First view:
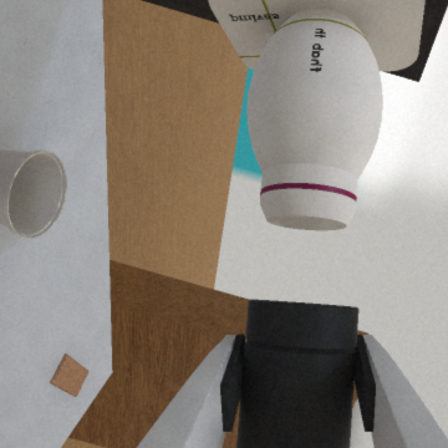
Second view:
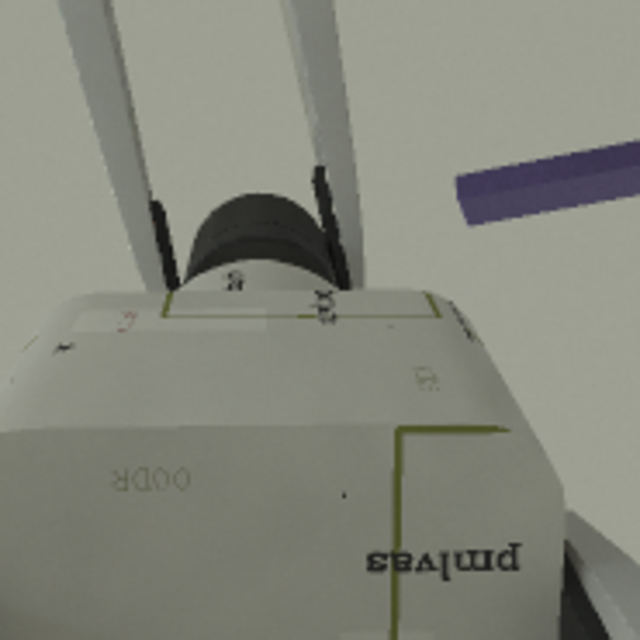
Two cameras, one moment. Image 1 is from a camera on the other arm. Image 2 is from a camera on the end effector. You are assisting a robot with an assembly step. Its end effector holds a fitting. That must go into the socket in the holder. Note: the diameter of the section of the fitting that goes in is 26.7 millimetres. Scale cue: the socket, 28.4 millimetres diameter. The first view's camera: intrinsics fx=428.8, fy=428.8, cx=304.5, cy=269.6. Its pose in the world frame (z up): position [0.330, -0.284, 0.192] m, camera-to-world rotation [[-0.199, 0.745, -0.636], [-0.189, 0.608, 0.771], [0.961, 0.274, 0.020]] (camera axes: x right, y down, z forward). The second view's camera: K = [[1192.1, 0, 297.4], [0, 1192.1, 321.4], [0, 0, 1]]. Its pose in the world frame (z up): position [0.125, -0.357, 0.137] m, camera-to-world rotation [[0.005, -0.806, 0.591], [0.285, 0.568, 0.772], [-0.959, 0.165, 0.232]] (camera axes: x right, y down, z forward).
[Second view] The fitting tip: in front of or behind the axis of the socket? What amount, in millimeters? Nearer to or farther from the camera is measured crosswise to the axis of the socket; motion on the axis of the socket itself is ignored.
in front, 4 mm

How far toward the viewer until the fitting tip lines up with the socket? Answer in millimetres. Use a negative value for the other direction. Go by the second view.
-4

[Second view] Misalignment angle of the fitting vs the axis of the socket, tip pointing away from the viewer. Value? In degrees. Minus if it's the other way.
0.1
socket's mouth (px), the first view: (303, 303)
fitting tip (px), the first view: (306, 223)
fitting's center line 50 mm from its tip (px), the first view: (319, 50)
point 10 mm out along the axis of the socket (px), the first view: (306, 268)
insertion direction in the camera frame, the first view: [-0.07, 1.00, -0.07]
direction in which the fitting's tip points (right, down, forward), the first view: [-0.07, 1.00, -0.06]
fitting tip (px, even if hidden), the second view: (259, 328)
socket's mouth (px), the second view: (259, 315)
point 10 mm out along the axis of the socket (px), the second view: (259, 330)
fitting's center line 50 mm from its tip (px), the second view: (257, 439)
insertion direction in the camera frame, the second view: [-0.03, -0.29, 0.96]
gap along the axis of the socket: 22 mm
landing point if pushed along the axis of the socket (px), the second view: (259, 294)
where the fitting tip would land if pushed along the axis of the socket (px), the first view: (300, 303)

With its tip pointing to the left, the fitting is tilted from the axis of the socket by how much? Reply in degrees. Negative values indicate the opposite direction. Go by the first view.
0.0
